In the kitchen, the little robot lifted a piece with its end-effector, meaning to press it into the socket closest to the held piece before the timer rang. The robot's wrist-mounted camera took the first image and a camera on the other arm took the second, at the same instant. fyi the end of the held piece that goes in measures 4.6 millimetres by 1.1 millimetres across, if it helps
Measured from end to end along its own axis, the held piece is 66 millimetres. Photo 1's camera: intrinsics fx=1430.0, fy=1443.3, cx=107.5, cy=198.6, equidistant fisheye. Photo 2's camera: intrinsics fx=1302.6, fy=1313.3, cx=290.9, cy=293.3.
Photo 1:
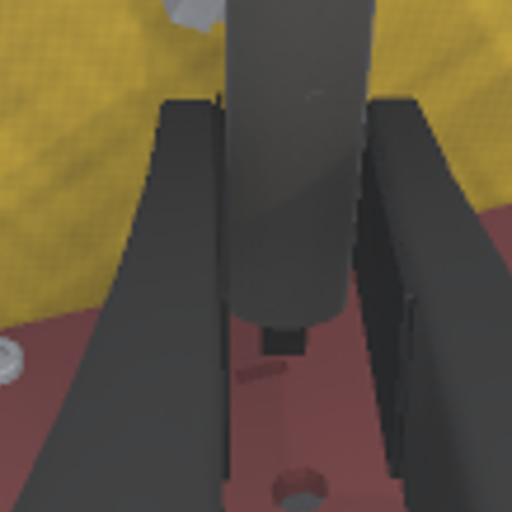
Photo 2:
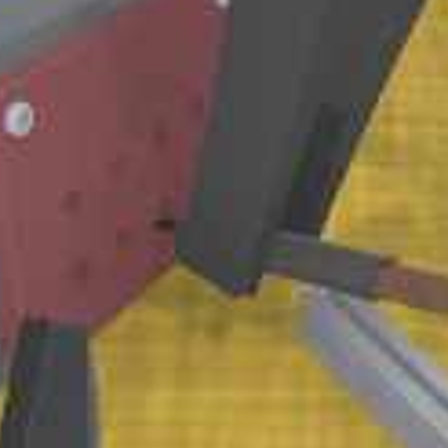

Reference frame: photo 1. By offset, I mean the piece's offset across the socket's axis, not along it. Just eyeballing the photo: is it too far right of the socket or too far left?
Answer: It's too far right.
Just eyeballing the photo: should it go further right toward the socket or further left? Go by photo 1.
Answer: It should go further left.
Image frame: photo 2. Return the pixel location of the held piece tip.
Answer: [159, 221]
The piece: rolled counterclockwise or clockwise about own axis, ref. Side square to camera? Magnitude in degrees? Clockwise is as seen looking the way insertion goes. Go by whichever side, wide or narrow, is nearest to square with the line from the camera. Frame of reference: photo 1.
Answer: Hard to tell from this view: probably between 16 degrees clockwise and 16 degrees counterclockwise. I'd look again from closer, or from another side.
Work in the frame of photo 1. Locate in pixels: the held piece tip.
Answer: [282, 351]
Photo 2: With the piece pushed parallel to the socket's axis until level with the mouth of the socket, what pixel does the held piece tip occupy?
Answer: [158, 221]
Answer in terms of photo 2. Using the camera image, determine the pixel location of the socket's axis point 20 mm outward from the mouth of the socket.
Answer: [252, 231]
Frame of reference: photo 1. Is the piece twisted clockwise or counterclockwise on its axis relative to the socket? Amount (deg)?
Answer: Can't tell exactly from this view: somewhere between 39 degrees clockwise and 7 degrees clockwise. I'd look again from closer, or from another side.
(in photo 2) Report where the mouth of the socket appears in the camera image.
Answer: [164, 208]
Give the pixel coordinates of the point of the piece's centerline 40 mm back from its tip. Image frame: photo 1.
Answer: [299, 33]
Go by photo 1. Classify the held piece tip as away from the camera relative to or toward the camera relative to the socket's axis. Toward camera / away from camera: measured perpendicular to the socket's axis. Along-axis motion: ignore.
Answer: Away
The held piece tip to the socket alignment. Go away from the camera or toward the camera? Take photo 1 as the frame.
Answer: Toward
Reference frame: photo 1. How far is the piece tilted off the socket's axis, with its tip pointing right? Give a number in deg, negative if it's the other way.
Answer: -7
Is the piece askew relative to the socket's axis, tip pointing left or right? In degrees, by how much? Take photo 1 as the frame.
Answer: Left, 7 degrees
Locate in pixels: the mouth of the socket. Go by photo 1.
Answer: [261, 371]
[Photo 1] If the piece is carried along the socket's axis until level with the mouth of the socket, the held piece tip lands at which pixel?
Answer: [282, 353]
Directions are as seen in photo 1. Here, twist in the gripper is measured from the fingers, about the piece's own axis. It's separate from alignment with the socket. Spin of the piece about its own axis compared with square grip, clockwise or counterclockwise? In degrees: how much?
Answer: Unclear from this view: somewhere between 8 degrees clockwise and 23 degrees counterclockwise. A closer look or another angle would help.
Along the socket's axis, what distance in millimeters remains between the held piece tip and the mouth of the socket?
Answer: 0.4 mm
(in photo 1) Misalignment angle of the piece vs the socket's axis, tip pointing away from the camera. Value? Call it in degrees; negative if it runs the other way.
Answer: 3
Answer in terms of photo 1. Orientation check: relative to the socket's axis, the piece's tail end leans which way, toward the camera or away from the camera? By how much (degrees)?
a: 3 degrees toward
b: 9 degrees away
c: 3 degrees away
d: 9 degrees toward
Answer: a
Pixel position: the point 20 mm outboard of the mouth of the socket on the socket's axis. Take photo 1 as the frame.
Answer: [241, 225]
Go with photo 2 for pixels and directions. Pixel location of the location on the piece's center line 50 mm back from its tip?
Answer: [378, 278]
